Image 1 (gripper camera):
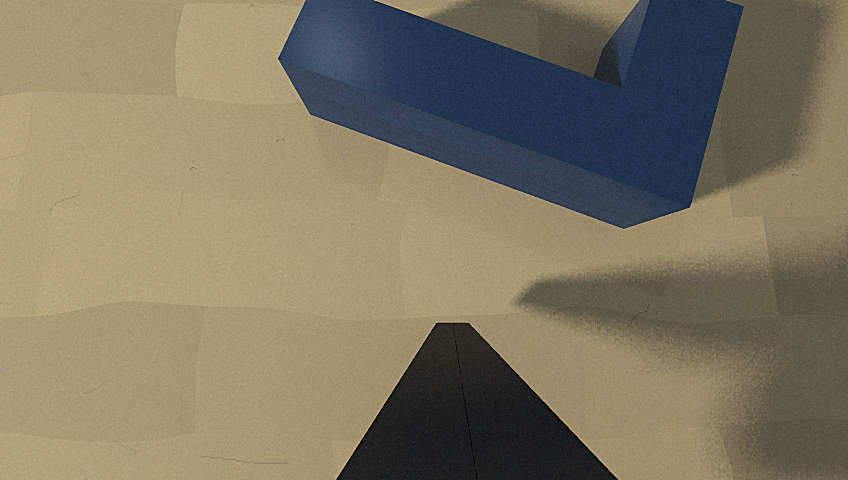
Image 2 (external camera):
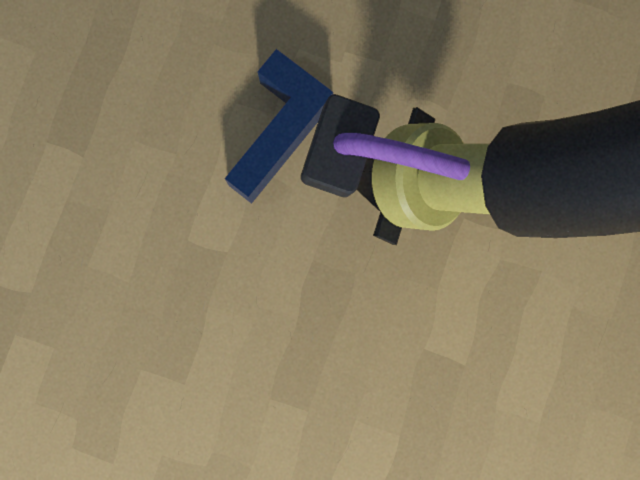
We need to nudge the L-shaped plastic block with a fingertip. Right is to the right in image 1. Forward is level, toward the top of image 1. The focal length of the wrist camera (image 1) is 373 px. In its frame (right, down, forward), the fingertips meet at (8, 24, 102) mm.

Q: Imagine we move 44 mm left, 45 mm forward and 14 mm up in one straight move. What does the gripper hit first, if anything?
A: Nothing

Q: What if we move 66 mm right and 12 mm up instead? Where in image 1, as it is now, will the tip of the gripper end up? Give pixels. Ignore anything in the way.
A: (725, 332)
